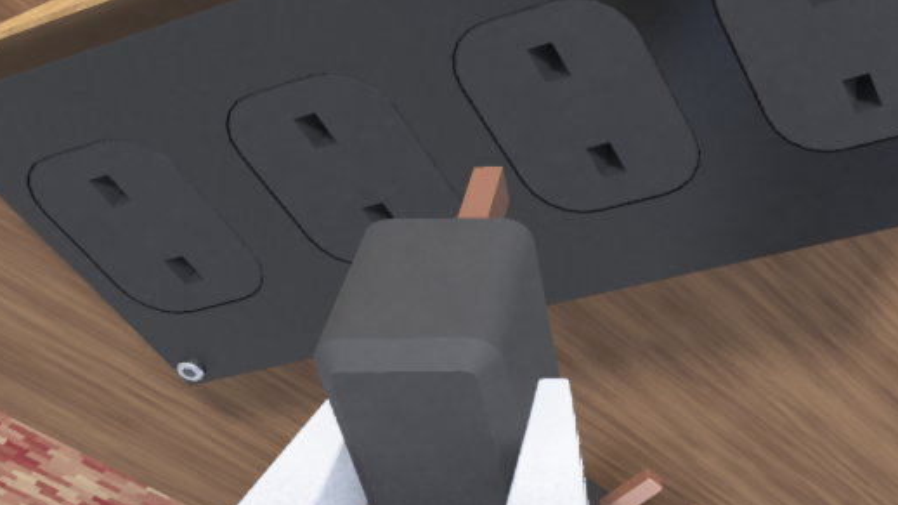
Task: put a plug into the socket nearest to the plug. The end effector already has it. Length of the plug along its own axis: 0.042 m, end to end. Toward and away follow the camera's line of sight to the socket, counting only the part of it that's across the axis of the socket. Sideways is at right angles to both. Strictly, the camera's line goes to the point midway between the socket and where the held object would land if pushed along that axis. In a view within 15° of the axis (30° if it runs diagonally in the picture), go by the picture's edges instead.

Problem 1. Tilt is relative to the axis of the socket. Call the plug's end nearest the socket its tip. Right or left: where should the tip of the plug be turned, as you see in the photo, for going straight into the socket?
right

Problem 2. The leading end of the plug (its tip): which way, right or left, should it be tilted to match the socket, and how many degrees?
Right, 5°

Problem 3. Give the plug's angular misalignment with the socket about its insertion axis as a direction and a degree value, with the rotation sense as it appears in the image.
clockwise 21 deg

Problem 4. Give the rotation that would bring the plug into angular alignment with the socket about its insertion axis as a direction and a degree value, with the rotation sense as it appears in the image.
anticlockwise 21 deg

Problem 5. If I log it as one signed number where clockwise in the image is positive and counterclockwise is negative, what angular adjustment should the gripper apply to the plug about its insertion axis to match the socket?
-21°

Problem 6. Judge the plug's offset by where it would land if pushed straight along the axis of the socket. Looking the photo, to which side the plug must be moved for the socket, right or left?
Right
